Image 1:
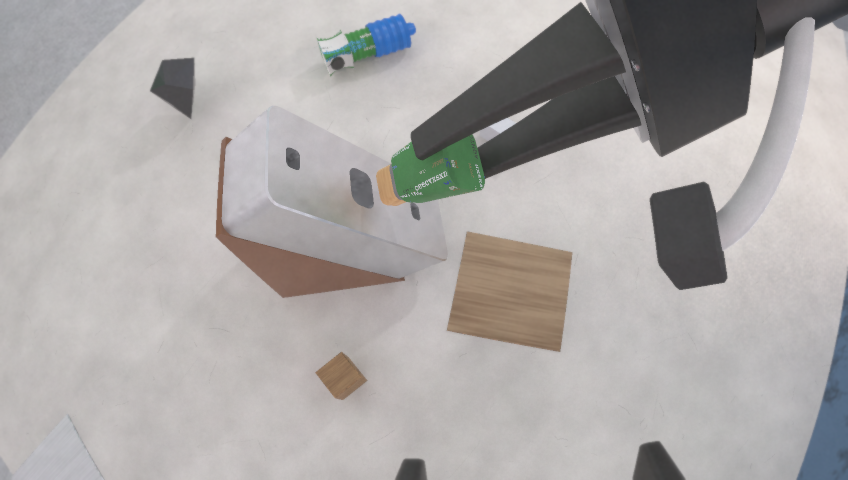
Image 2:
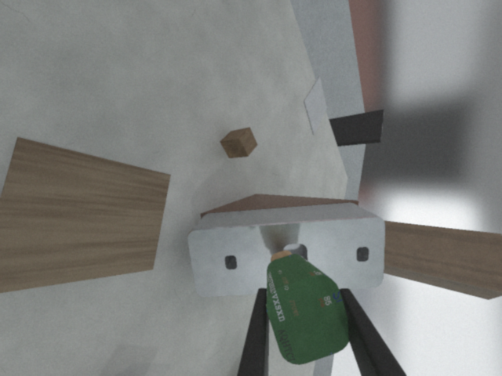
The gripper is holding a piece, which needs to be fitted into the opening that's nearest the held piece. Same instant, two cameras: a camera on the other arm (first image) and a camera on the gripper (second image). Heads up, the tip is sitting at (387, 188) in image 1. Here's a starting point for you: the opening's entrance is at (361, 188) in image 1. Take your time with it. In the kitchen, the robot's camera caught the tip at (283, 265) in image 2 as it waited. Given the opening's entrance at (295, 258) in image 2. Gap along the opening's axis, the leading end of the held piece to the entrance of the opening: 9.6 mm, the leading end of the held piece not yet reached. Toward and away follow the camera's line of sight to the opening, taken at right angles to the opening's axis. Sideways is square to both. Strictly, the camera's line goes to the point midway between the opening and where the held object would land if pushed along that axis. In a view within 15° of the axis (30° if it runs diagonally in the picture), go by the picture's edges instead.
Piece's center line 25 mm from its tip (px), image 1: (421, 172)
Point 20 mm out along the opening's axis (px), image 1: (389, 172)
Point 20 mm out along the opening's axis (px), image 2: (301, 275)
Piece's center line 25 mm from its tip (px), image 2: (293, 285)
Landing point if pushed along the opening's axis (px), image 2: (281, 257)
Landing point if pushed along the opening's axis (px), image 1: (374, 195)
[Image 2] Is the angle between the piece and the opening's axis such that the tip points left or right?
Left
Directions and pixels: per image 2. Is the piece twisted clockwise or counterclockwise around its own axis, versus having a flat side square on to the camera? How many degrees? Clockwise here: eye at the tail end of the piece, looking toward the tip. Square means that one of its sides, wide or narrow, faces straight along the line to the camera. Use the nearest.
7.6 deg clockwise
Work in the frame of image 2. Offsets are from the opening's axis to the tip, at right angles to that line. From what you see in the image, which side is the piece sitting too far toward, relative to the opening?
The left
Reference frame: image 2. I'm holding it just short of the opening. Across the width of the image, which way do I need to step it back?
To the right.
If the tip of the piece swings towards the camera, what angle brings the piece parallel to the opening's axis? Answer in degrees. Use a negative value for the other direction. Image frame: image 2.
5.6
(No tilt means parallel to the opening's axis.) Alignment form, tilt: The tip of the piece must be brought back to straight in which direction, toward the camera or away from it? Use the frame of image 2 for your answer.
The tip must be brought back 5.6° toward the camera.
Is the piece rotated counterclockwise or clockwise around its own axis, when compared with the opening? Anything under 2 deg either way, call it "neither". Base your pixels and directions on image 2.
Counterclockwise
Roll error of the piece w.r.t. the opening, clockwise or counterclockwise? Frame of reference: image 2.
Counterclockwise
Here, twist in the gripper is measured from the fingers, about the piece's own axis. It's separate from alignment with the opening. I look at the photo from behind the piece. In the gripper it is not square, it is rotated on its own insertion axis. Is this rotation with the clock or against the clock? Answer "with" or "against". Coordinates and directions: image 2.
against
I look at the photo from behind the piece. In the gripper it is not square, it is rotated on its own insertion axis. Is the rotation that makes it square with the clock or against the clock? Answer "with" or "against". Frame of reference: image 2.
with
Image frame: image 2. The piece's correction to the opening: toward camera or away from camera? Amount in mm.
Away from camera, 3.1 mm.
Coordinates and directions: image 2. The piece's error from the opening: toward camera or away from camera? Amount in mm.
Toward camera, 3.1 mm.
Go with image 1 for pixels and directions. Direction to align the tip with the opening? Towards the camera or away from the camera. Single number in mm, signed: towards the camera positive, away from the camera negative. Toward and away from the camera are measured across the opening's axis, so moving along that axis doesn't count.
7.2
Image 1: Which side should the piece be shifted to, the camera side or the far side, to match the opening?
The camera side, 7.2 mm.
